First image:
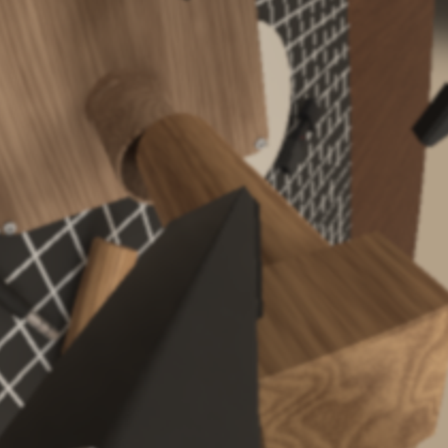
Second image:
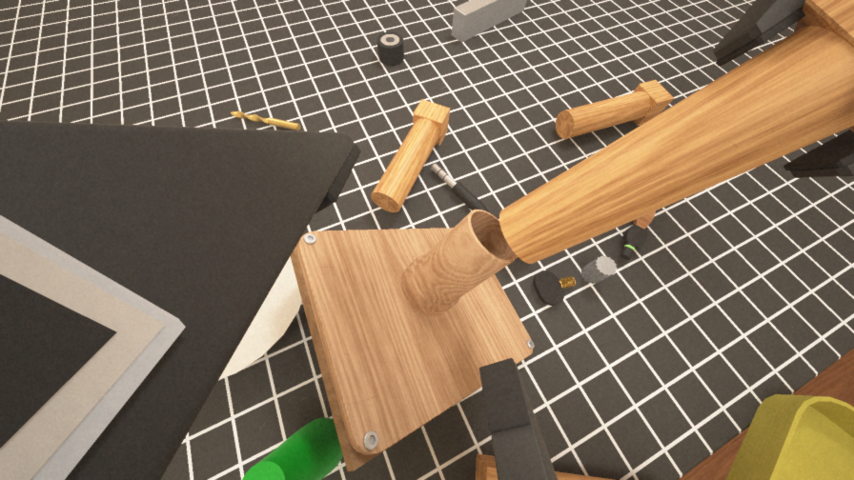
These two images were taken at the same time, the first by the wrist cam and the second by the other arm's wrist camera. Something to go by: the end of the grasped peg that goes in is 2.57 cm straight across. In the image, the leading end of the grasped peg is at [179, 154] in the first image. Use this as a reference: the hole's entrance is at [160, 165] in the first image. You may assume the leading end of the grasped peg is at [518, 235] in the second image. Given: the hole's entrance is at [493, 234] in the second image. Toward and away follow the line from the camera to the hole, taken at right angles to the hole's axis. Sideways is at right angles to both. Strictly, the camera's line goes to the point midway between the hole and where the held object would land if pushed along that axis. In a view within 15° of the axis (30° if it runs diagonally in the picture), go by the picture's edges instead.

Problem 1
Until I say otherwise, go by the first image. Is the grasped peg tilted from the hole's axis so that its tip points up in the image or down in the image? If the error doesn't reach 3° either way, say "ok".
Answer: Down

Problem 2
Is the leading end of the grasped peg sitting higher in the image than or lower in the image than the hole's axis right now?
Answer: Higher

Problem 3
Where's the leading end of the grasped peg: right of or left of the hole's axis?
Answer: Right

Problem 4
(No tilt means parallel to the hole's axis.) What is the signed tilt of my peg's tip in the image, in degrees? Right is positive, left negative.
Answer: 5°
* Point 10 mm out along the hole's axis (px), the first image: [169, 179]
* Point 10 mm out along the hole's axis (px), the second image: [509, 221]
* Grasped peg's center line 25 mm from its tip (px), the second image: [577, 205]
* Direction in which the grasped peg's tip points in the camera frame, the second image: [-0.65, 0.43, 0.63]
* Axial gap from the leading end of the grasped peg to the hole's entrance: 12.3 mm
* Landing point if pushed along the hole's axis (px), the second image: [498, 250]
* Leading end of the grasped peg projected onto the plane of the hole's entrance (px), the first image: [167, 138]

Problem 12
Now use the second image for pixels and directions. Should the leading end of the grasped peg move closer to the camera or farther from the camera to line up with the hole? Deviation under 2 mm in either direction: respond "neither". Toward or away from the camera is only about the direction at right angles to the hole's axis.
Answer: Farther
